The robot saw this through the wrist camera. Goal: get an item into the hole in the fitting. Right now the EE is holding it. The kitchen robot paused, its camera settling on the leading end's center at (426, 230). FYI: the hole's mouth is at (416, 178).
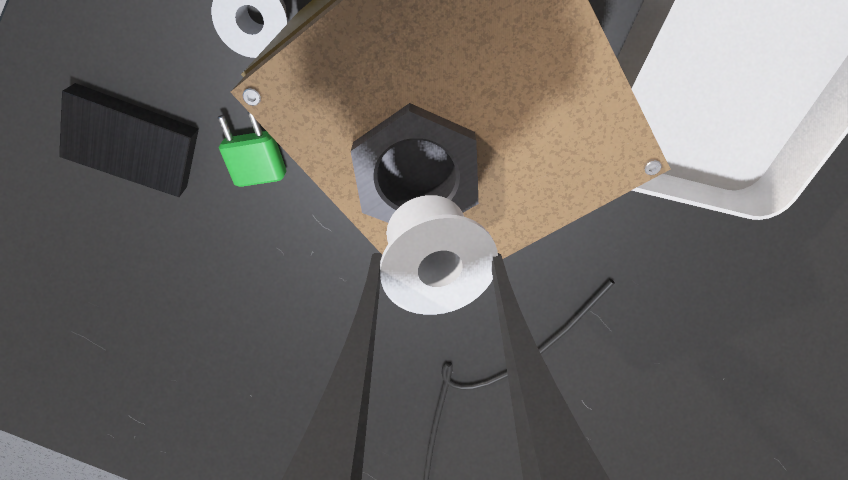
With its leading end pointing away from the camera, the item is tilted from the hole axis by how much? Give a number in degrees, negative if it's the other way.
0.4
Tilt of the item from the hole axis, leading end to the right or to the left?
left
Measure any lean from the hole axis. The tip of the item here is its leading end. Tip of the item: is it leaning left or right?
Left.
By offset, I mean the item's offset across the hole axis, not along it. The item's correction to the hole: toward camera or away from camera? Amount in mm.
Toward camera, 11 mm.
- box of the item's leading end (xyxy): [386, 195, 465, 262]
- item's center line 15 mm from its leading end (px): (435, 255)
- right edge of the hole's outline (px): (456, 178)
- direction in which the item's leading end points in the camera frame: [-0.19, -0.56, 0.81]
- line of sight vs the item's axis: 35.1 deg
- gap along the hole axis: 19 mm
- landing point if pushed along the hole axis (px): (426, 203)
